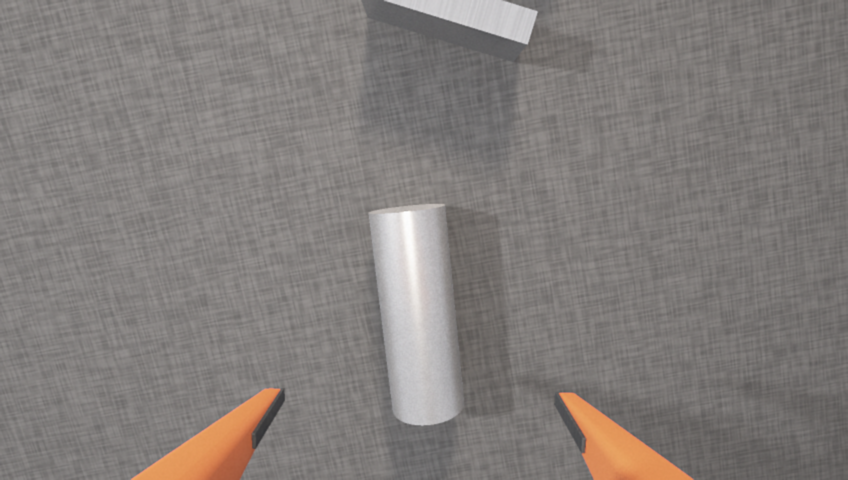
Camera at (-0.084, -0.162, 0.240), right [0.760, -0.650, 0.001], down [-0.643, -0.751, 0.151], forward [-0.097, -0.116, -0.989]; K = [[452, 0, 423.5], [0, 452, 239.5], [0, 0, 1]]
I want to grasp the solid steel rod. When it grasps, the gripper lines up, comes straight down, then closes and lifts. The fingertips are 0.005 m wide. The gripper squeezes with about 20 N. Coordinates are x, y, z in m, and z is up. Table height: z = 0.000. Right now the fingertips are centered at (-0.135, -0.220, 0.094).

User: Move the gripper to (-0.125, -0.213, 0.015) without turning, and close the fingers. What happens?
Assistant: It's held firmly, and lifts cleanly.
